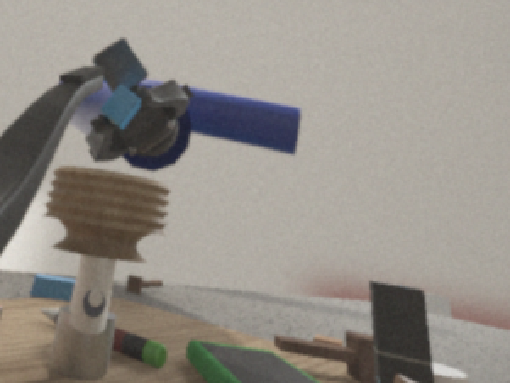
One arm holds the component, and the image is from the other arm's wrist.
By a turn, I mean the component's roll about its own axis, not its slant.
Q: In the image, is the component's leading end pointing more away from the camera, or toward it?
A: Toward

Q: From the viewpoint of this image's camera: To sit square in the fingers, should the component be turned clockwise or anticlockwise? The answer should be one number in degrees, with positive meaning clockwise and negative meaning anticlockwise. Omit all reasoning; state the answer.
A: 19
